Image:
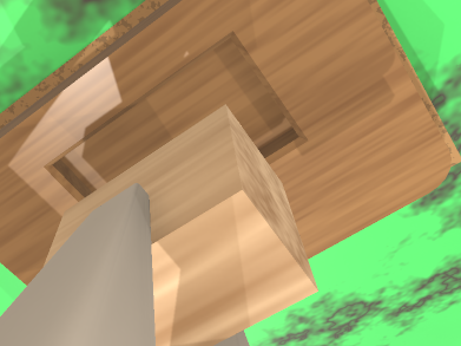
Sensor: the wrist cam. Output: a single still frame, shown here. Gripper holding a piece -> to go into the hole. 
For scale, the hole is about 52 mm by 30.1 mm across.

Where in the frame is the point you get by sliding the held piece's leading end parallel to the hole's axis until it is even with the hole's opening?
(169, 171)
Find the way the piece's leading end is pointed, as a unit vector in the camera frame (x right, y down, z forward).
[0.04, -0.45, 0.89]
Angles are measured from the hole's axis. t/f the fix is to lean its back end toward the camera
false
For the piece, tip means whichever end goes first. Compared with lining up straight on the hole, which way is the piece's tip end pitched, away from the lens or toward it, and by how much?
Away from the lens, 4°
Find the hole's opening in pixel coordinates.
(174, 153)
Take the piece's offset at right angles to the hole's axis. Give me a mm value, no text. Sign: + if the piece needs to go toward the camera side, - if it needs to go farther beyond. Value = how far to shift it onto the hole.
5
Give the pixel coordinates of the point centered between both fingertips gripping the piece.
(162, 250)
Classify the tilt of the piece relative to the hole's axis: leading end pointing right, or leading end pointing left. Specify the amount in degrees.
3° right
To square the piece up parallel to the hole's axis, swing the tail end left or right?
right
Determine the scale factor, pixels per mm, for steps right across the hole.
4.2
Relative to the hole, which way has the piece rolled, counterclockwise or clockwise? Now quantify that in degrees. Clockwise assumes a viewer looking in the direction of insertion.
0°
